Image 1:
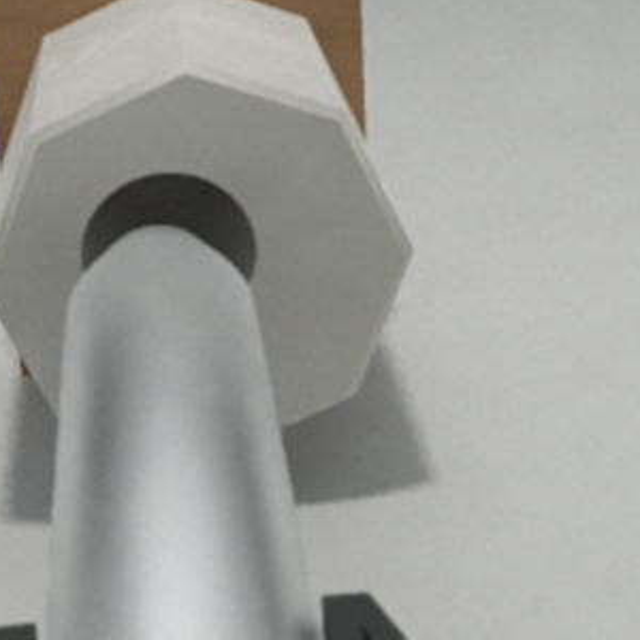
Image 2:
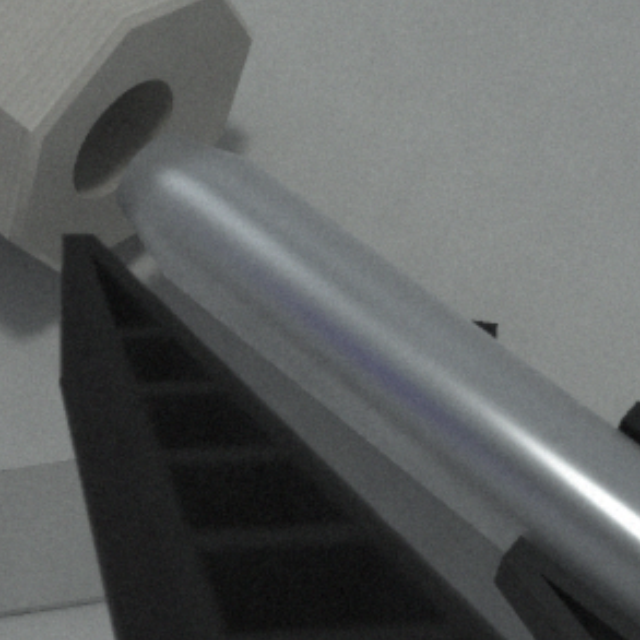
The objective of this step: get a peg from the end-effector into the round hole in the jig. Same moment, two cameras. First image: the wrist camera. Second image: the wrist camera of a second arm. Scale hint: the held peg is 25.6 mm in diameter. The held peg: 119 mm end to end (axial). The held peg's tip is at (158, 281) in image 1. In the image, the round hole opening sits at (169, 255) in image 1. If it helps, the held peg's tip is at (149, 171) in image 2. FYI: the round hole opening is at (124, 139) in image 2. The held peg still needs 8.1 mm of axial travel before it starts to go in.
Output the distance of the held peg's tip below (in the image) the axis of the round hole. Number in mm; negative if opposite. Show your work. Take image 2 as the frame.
Leading end at (149, 171), round hole at (124, 139)
Gap along the axis ≈ 8.1 mm
Pushed straight in, it lands at (117, 147)
Its miss has a component of 9.9 px down in the image
Scale that way ≈ 5.49 px/mm
Offset = 9.9 / 5.49 = 1.8 mm
=> +1.8
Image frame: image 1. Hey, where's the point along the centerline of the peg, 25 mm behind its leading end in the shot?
(163, 358)
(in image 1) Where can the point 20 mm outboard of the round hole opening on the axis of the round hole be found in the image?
(173, 312)
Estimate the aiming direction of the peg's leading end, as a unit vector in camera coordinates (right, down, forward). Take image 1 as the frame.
[-0.09, -0.31, 0.95]
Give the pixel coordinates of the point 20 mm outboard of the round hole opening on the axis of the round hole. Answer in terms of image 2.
(204, 201)
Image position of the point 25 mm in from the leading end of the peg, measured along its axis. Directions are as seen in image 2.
(252, 251)
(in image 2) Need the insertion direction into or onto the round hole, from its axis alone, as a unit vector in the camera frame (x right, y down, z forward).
[-0.71, -0.55, 0.44]
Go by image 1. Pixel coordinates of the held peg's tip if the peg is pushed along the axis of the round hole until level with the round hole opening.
(157, 259)
